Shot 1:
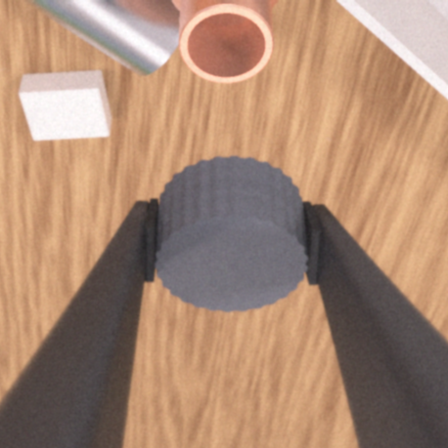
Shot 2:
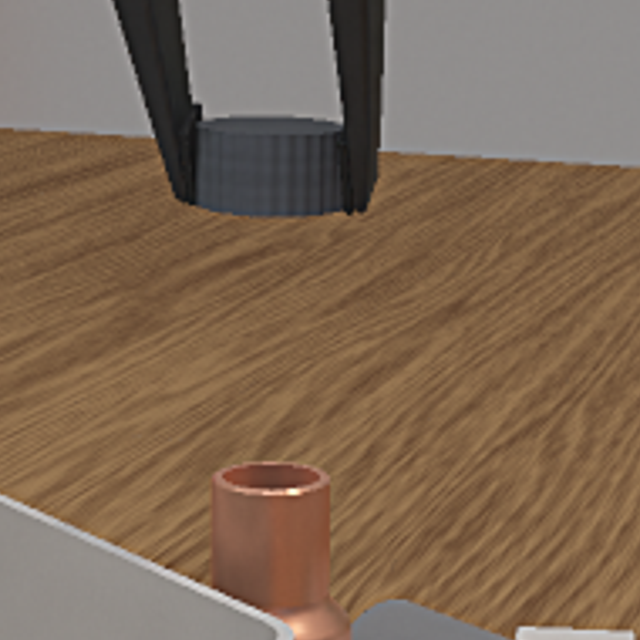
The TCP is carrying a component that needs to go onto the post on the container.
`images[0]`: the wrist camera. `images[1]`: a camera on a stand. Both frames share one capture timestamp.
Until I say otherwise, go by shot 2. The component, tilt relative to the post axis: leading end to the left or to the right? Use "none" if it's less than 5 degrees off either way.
none

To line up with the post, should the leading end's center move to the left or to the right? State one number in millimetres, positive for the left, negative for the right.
-0.2
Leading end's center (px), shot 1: [230, 208]
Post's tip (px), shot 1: [226, 46]
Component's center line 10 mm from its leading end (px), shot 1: [231, 252]
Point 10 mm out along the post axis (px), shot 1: [226, 76]
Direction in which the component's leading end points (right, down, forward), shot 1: [0.00, -0.75, 0.66]
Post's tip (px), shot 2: [271, 476]
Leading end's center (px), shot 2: [272, 205]
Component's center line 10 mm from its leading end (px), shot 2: [273, 144]
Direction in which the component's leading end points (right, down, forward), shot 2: [-0.03, 0.98, 0.22]
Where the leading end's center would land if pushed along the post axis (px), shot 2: [269, 476]
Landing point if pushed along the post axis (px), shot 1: [227, 46]

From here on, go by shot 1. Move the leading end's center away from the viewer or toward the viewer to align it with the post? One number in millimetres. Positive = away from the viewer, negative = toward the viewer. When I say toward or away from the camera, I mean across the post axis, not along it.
0.0
